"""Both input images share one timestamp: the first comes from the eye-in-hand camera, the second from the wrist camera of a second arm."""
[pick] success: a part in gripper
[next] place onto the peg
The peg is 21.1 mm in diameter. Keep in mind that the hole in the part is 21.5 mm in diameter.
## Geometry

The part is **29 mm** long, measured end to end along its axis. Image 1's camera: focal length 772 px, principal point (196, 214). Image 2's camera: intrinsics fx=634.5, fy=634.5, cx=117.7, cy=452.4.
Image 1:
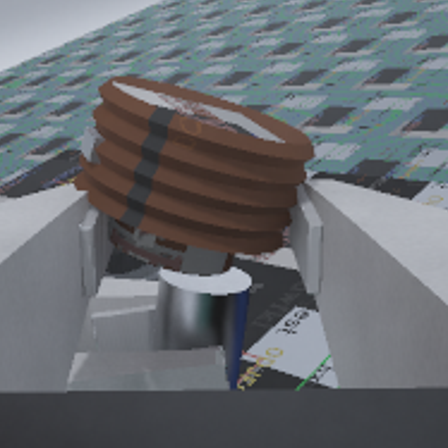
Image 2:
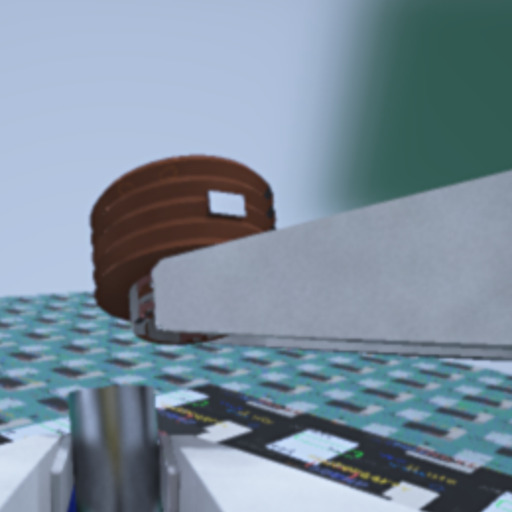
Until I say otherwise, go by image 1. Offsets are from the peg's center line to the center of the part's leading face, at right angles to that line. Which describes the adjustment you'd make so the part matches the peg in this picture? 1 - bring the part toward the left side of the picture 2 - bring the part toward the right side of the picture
2
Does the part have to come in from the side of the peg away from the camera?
No
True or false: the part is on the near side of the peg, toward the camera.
True
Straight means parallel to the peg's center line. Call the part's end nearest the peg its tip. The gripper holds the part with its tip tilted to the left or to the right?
The tip is tilted to the left.
